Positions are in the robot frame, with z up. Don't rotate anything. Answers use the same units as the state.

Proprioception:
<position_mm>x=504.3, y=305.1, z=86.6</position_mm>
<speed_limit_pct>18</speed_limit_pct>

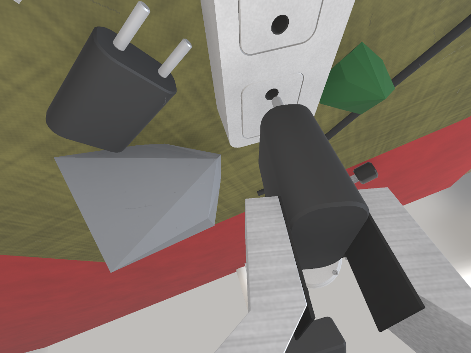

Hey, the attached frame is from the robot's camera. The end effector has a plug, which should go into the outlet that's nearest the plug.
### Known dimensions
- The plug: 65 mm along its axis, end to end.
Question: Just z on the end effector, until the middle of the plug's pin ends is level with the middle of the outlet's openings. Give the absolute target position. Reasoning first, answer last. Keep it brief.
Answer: Now at x=504.3, y=305.1, z=86.6
Move by x=0.0, y=0.0, z=-6.6
x: 504.3 + 0.0 = 504.3
y: 305.1 + 0.0 = 305.1
z: 86.6 - 6.6 = 80.0
=> x=504.3, y=305.1, z=80.0
